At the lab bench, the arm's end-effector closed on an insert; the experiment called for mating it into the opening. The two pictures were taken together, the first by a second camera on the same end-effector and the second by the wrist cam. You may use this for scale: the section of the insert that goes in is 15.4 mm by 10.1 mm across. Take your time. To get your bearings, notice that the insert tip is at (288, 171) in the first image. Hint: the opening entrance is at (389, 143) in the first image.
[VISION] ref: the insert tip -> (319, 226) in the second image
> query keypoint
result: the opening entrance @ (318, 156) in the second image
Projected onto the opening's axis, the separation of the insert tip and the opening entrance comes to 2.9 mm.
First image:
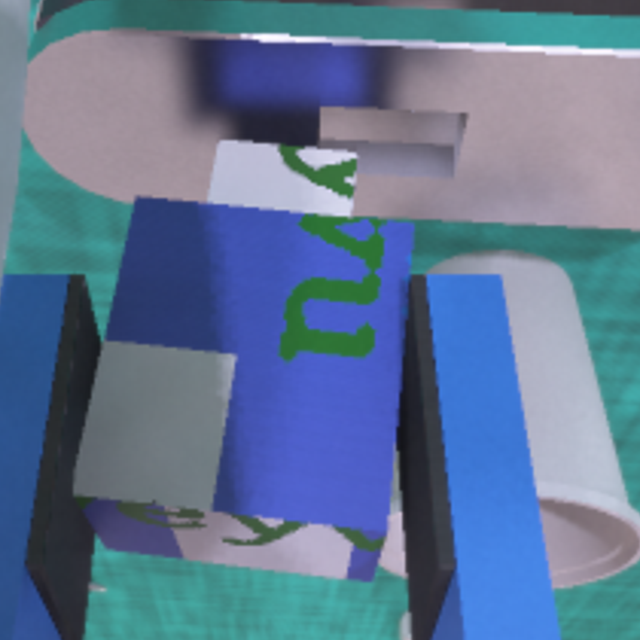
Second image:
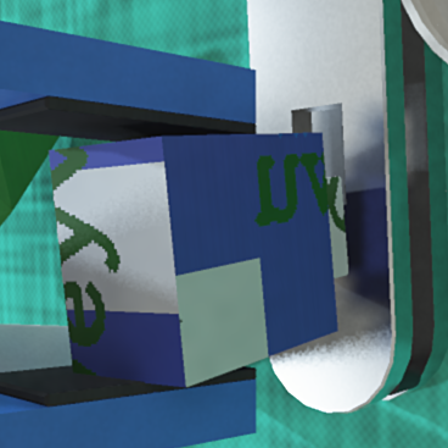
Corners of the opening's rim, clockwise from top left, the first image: (320, 106), (468, 113), (454, 178), (317, 172)
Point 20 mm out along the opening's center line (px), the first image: (387, 289)
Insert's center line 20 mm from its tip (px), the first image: (265, 326)
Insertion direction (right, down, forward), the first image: [0.06, -0.87, 0.50]
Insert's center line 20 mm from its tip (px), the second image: (240, 240)
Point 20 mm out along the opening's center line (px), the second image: (230, 153)
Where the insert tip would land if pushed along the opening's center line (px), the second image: (331, 225)
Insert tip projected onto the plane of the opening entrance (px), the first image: (290, 152)

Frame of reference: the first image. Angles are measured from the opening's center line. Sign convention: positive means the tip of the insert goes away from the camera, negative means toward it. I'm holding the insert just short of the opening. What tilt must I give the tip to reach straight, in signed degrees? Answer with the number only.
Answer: 5

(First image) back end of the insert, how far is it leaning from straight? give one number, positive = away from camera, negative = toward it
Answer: +5°

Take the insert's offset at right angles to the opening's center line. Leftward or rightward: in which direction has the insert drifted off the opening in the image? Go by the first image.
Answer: Leftward

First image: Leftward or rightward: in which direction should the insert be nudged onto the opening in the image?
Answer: Rightward

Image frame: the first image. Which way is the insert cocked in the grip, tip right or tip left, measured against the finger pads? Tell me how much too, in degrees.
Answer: 7° right

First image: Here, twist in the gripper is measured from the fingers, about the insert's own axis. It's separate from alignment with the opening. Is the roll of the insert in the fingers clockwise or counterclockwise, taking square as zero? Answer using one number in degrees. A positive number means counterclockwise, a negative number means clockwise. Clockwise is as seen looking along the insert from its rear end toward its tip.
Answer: 1

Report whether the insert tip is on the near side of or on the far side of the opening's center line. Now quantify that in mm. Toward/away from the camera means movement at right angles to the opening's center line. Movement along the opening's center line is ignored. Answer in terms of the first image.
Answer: 2.0 mm to the far side

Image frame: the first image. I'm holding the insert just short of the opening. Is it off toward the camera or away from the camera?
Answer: It's off away from the camera.

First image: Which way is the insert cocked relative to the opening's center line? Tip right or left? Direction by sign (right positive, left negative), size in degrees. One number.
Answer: 4

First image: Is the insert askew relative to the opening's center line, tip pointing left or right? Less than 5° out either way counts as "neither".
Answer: neither
